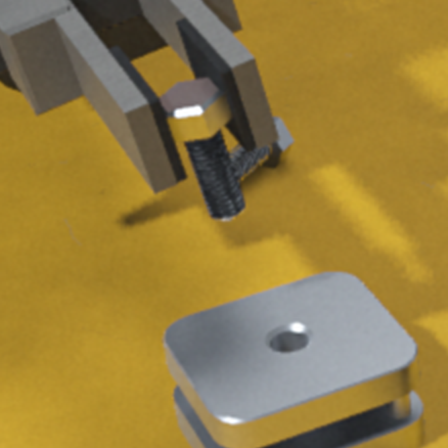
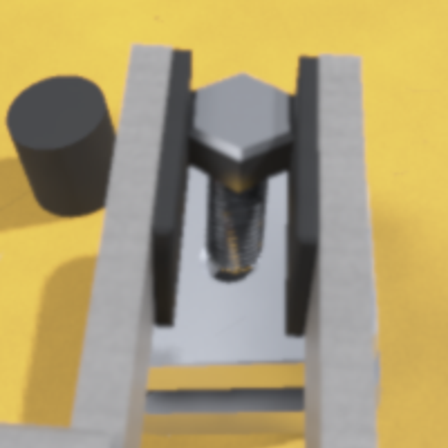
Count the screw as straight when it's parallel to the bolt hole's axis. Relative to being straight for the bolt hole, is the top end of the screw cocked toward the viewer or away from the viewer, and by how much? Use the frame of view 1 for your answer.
Toward the viewer, 2.5°
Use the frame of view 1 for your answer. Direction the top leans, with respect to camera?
Toward the camera.
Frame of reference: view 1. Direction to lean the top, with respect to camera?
Away from the camera.
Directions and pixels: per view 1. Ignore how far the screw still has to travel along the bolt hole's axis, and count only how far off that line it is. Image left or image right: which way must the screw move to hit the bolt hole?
Image right
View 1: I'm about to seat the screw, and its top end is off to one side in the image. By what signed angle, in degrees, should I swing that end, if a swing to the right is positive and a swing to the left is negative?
8.7°
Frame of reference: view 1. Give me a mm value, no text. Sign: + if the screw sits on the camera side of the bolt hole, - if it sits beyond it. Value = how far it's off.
-14.0
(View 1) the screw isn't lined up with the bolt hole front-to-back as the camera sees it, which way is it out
back, away from the camera
